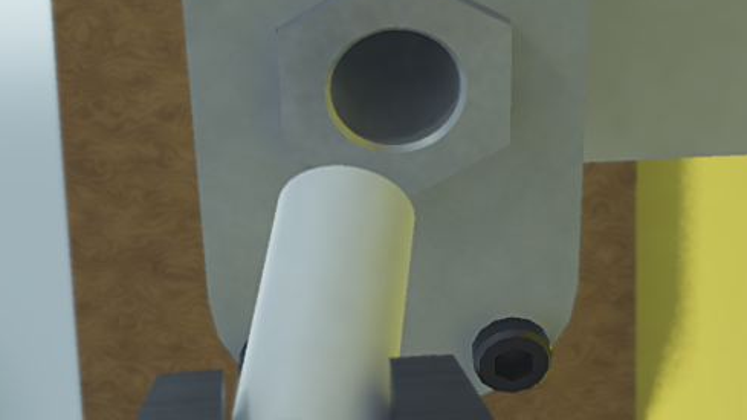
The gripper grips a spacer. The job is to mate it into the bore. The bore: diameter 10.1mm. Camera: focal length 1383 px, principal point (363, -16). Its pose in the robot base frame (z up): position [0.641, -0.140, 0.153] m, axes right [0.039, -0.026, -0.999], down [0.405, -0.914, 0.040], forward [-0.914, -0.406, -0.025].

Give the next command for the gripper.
Swing the spacer's rear end 10 deg to the right and 15 deg toward the viewer, pivoting on its tip. Shift the spacer 4 mm to the right and 3 mm toward the viewer. Then push it straight in.
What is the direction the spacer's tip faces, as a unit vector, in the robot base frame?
[-0.95, 0.27, -0.16]
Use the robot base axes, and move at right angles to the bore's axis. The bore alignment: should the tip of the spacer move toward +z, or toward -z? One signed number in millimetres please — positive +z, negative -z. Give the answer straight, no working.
-4
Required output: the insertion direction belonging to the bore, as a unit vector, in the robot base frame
[-1.00, 0.00, 0.00]
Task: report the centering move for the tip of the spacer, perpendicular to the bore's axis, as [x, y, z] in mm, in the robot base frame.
[0.0, 3.2, -4.2]
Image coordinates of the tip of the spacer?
(346, 213)
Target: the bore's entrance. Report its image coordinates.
(395, 91)
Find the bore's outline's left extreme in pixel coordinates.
(330, 97)
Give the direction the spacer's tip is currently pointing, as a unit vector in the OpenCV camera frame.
[0.11, -0.64, 0.76]
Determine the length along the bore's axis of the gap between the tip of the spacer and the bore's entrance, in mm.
12 mm
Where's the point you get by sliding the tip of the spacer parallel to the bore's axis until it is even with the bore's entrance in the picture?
(342, 130)
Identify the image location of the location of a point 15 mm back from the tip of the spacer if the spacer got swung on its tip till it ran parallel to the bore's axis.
(353, 352)
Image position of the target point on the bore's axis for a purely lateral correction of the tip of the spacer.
(406, 170)
